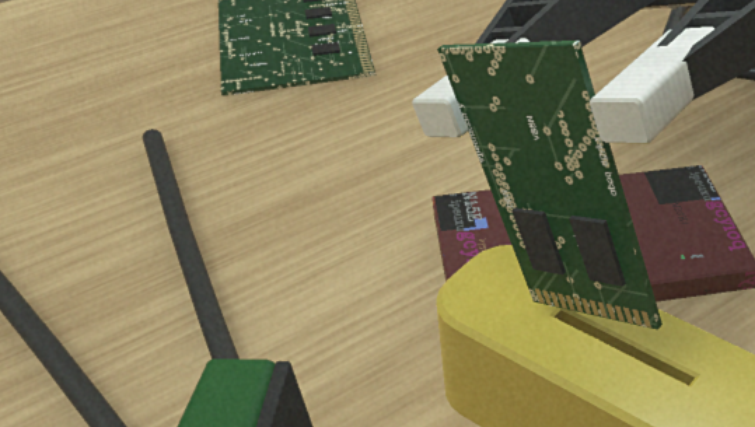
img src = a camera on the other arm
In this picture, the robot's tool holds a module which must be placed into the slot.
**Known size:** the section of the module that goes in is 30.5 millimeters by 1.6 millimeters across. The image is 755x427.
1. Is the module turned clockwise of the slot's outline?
Yes.

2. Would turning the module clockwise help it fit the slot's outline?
No.

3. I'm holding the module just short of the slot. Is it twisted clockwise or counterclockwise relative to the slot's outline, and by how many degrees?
Clockwise, 2.2 degrees.

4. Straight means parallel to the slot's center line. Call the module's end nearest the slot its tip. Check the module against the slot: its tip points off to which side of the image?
Right

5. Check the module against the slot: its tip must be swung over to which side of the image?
Left

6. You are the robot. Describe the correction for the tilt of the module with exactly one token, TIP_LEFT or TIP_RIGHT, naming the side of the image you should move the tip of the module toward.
TIP_LEFT

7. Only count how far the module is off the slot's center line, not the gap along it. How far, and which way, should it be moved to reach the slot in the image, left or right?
6 mm right

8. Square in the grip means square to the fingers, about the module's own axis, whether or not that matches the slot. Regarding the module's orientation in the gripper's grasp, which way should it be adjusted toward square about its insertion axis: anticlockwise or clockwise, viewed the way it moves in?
Anticlockwise

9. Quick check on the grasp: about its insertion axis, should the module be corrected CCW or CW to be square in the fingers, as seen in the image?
CCW

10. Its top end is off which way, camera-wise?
Away from the camera.

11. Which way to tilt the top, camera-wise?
Toward the camera.

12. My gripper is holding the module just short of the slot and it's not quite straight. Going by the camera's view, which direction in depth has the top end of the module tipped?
Away from the camera
